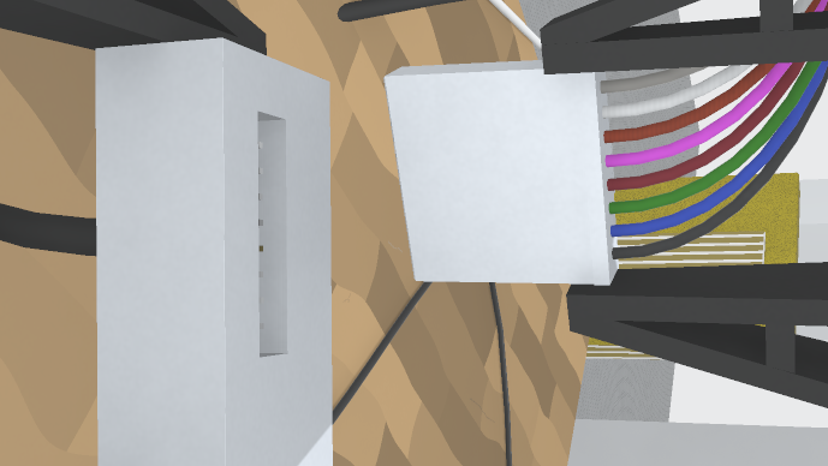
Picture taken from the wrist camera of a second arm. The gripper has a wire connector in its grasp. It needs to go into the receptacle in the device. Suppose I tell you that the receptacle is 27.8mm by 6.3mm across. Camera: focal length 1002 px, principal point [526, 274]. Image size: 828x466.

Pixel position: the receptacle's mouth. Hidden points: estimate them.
[273, 235]
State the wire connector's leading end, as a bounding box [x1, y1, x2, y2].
[382, 66, 428, 281]
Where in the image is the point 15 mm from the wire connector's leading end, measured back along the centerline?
[518, 174]
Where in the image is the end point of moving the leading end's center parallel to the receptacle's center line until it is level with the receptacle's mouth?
[336, 179]
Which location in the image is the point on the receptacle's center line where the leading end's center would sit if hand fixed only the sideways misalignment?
[351, 233]
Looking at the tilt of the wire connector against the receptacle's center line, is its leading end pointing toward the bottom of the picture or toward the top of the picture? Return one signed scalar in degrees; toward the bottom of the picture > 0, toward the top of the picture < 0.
-1.3
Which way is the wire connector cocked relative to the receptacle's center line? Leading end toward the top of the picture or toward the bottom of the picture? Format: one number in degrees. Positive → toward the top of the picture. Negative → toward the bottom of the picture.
1.3
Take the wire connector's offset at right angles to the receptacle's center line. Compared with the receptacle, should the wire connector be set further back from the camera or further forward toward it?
Further forward
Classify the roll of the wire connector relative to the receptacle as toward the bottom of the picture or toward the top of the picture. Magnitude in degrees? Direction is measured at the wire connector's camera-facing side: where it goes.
down, 23.2°
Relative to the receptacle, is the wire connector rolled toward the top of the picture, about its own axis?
no
